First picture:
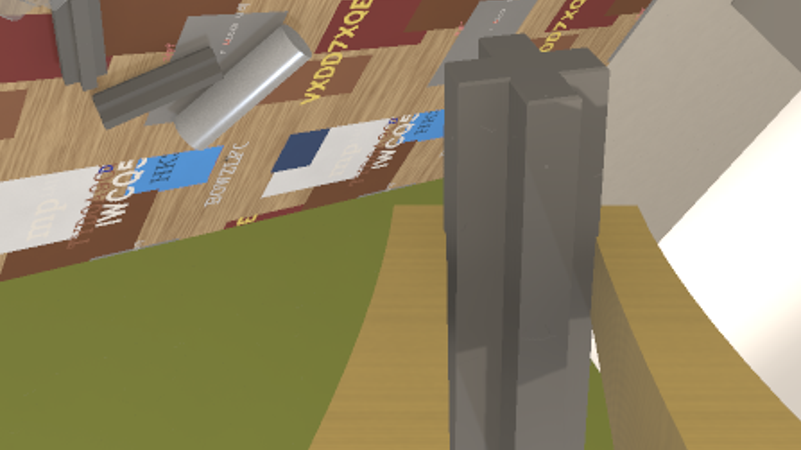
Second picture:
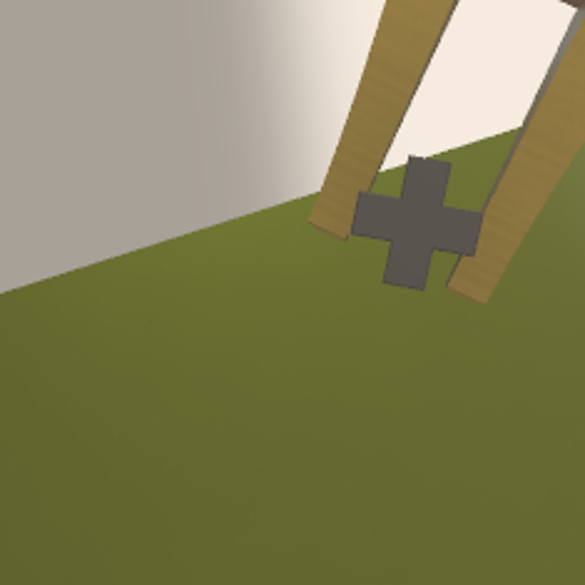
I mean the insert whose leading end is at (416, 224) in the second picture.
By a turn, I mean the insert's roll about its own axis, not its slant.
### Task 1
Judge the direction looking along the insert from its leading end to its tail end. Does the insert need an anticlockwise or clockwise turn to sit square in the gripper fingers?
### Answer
clockwise
